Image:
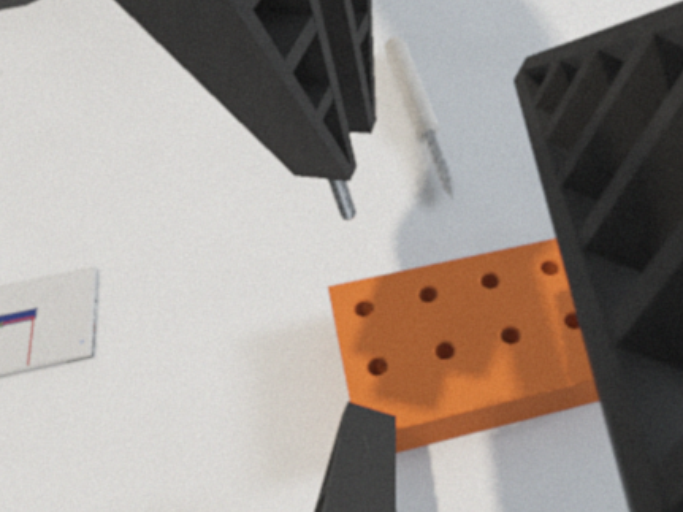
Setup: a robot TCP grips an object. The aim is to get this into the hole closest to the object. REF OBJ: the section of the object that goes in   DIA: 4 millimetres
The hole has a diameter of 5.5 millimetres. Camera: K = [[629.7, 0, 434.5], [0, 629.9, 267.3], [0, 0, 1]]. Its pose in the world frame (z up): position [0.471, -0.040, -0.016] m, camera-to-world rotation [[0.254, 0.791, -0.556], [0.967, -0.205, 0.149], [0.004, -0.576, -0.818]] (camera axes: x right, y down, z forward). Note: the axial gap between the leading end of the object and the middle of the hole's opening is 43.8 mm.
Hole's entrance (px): [363, 307]
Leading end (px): [348, 214]
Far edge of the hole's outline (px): [361, 300]
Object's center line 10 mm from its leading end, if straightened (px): [343, 185]
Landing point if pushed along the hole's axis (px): [365, 312]
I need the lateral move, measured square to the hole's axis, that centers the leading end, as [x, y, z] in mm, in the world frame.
[-1.7, -0.2, 0.0]
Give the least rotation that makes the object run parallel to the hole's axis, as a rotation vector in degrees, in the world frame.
[-6, 4, 0]
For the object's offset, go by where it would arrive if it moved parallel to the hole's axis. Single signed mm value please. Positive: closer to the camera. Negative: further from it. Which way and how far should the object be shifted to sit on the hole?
-1.7
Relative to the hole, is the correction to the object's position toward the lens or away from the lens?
Away from the lens
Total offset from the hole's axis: 1.7 mm
